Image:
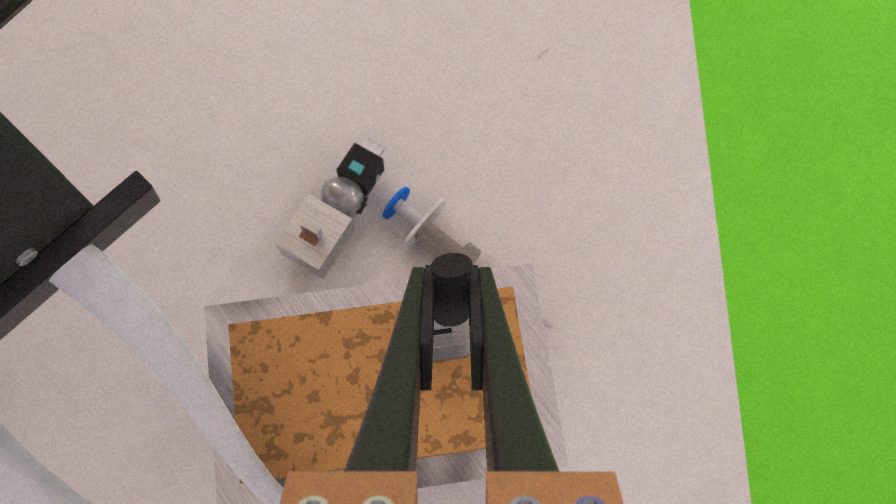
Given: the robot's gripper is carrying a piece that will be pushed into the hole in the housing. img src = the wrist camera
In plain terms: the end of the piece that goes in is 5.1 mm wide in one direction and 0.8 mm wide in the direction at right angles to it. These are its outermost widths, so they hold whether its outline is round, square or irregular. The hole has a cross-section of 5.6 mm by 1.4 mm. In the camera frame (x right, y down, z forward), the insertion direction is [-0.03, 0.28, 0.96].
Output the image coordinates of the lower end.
[451, 324]

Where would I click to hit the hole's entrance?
[442, 331]

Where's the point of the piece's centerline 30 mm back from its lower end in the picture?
[451, 277]

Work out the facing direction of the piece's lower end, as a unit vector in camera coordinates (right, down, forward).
[0.00, 0.43, 0.90]

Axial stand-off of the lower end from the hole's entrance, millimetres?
Unclear from nearly end-on: probably 0 to 17 mm. A side view would help.

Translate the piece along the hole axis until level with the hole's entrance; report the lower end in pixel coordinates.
[450, 332]

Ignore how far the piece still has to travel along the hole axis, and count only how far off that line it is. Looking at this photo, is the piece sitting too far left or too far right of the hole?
It's sitting too far right.

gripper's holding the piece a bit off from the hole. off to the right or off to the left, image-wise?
to the right

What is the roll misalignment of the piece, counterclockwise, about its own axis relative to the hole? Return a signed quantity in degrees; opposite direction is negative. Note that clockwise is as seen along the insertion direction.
-1

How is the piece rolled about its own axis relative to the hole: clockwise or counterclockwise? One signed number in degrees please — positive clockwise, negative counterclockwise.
+1

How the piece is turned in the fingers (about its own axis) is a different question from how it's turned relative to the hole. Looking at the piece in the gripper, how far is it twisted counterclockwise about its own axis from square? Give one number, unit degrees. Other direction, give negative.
+7

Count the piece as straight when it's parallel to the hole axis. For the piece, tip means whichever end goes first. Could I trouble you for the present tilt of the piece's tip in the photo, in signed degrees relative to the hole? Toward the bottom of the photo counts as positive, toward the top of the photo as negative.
+9°

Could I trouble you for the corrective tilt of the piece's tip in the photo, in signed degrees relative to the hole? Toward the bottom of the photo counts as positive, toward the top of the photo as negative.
-9°

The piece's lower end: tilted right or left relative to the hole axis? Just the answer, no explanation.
Right

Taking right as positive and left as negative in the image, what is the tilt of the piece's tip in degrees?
2°
